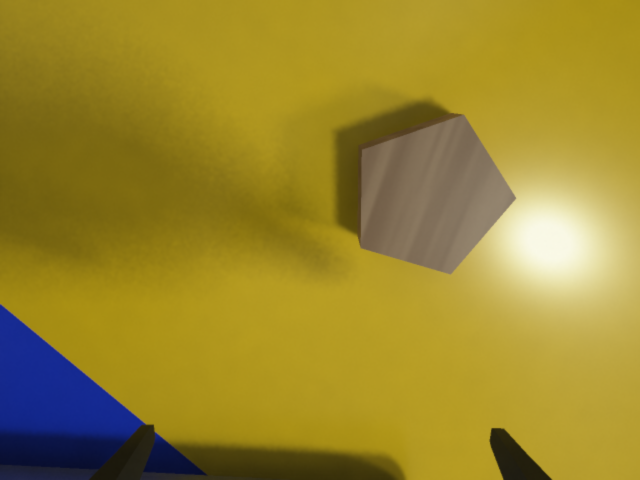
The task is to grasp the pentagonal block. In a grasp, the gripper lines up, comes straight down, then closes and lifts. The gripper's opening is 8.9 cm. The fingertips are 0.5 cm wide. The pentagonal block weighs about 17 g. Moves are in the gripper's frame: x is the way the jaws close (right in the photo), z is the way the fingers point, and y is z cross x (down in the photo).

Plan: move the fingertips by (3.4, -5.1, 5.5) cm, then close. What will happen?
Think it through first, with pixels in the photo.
Open fingertips: (293, 198) and (548, 201)
Their height above the table: 0.8 cm
Way in: clear.
The fingers overlap it by 0.6 cm from their tips.
Width at the pads: 5.1 cm
Once gripped, the pads press on it head-on.
Weight: about 17 g
Center of mass: (425, 195), 0.2 cm horizontally from the middle of where it's gripped
The pads can hold that.
Answer: It's held firmly, and lifts cleanly.

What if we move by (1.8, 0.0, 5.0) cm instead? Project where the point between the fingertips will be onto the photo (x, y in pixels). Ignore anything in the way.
(371, 334)

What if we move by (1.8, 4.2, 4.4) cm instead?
(368, 437)

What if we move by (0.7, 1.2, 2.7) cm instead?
(344, 401)
